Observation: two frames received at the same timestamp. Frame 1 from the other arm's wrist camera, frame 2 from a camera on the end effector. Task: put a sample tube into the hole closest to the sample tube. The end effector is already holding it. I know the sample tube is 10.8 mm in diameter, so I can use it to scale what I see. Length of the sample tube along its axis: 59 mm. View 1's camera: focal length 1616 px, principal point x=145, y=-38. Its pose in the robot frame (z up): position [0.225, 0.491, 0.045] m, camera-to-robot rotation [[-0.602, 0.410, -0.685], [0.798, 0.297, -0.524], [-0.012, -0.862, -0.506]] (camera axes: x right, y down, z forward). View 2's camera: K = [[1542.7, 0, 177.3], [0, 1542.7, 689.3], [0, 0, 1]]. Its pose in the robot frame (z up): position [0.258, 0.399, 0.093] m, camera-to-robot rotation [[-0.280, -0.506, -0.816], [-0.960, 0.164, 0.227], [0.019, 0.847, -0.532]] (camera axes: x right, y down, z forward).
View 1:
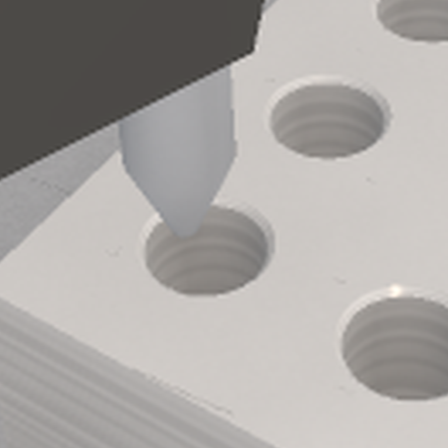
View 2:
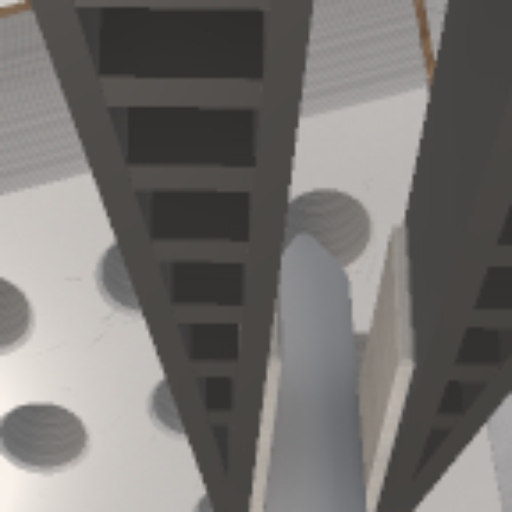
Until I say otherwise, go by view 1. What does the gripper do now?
Move the sample tube 1.9 mm right and 5.1 mm to the far side. Then slide it straight in.
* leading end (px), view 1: x=184, y=227
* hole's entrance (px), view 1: x=205, y=244
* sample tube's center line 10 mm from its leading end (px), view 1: x=178, y=151
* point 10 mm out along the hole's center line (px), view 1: x=200, y=172
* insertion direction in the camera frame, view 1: [0.07, 0.81, 0.57]
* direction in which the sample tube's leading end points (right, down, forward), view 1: [0.07, 0.81, 0.59]
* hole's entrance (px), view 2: x=322, y=236
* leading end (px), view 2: x=303, y=242
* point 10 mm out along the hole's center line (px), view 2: x=325, y=284
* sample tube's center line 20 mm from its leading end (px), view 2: x=308, y=345
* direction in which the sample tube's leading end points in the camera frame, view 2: [0.02, -0.78, 0.62]
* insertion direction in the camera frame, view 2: [0.01, -0.79, 0.61]
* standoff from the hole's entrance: 7.6 mm
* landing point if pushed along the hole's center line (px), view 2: x=301, y=206
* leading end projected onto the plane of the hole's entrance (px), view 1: x=189, y=282
